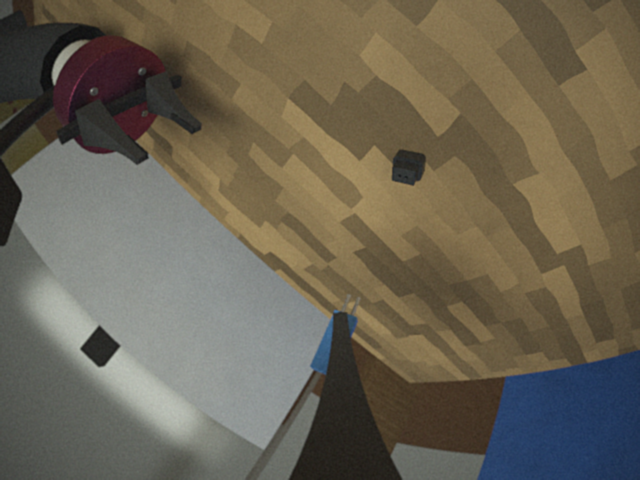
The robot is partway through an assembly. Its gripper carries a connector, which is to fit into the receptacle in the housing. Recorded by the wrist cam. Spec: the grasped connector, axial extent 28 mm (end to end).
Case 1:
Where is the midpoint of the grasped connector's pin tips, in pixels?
x=354, y=296

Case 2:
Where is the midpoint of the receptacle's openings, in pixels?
x=403, y=176

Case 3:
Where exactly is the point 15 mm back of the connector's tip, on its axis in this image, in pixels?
x=337, y=335

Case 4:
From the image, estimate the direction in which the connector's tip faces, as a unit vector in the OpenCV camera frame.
[0.39, -0.80, 0.44]

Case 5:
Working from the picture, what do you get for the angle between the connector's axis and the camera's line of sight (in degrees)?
71

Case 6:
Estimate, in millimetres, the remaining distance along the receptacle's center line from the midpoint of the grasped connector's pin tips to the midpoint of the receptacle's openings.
73.4 mm

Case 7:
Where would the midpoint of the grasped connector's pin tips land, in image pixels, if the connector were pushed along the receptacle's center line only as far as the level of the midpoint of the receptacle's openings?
x=412, y=182

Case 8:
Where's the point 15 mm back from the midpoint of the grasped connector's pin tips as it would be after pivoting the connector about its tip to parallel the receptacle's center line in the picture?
x=334, y=331

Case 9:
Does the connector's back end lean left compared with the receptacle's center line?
no

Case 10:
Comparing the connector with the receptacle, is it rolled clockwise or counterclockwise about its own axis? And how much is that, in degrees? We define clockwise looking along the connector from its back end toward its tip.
Unclear from this view: probably between 12° clockwise and 18° counterclockwise. A closer look or another angle would help.

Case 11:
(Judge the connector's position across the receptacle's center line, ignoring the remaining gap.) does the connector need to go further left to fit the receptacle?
yes

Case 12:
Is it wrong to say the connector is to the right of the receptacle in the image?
No

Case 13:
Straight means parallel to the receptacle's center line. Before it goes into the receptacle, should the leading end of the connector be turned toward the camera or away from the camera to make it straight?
away

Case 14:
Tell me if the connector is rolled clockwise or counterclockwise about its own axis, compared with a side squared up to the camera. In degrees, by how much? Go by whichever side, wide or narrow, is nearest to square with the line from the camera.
Unclear from this view: probably between 4° clockwise and 26° counterclockwise. A closer look or another angle would help.
